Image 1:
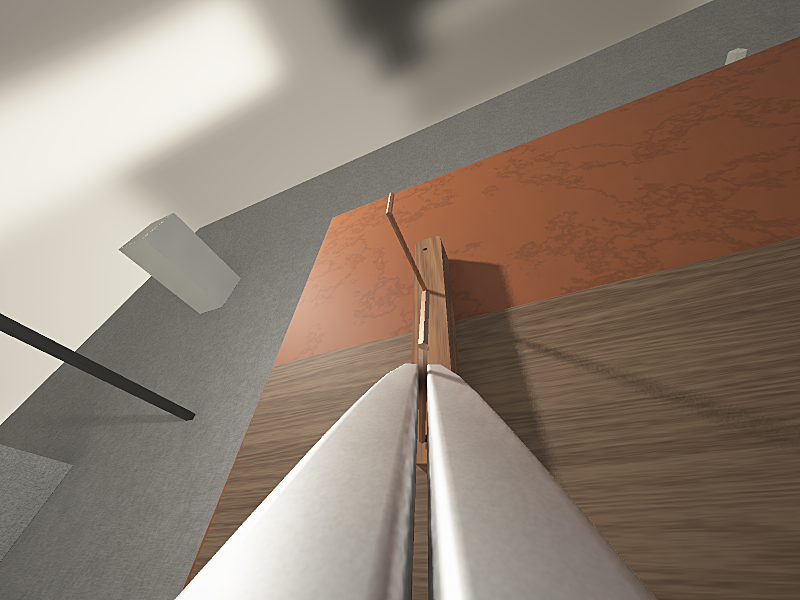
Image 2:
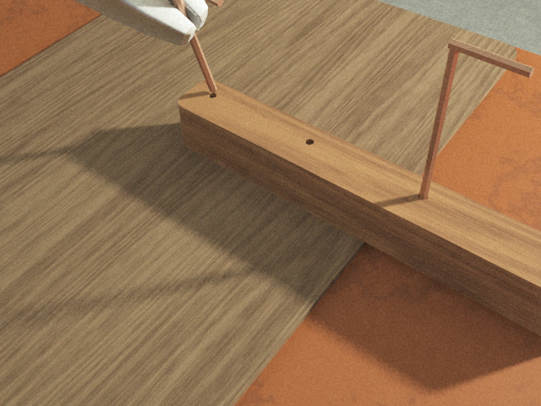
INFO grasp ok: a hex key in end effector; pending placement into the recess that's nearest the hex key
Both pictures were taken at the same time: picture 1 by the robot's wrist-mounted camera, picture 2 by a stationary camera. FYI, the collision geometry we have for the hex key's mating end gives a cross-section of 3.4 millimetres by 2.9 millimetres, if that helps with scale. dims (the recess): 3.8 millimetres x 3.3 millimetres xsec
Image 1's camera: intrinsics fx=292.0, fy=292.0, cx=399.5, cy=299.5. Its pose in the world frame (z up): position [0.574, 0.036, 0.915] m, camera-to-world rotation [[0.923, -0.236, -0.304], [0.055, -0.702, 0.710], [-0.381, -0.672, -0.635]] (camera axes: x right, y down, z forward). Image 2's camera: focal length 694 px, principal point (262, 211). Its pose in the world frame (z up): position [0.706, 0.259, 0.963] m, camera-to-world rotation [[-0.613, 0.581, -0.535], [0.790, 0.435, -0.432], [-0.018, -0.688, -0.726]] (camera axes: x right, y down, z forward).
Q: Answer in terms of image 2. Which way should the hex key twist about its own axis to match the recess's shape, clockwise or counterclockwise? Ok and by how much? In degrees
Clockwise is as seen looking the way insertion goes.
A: Hard to tell from this view: somewhere between 20° clockwise and 12° counterclockwise. I'd look again from closer, or from another side.
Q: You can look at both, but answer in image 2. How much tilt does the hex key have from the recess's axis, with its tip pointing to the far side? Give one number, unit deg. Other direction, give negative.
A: 17
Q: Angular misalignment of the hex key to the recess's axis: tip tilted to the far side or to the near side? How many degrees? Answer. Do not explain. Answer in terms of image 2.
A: 17° to the far side
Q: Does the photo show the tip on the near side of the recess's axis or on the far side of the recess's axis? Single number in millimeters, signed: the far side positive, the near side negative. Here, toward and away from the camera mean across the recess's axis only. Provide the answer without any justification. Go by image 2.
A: 2
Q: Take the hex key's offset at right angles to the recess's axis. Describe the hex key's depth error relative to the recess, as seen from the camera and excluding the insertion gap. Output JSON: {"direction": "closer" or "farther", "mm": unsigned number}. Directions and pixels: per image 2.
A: {"direction": "farther", "mm": 2}
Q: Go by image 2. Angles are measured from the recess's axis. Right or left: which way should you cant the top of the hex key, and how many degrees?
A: Right, 10 degrees
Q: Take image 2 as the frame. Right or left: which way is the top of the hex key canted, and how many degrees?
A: Left, 10 degrees
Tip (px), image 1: (422, 440)
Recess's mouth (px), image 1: (426, 438)
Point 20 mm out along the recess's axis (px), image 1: (412, 421)
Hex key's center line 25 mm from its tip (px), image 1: (422, 413)
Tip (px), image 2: (213, 89)
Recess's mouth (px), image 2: (212, 95)
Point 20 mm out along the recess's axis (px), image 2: (209, 56)
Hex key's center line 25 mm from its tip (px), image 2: (199, 54)
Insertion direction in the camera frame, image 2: [0.02, 0.69, 0.73]
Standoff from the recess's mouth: 1 mm
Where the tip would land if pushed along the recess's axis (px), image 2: (213, 92)
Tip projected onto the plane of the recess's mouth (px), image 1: (422, 441)
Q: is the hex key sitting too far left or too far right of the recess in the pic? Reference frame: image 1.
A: too far left
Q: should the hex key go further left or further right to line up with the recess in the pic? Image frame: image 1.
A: further right
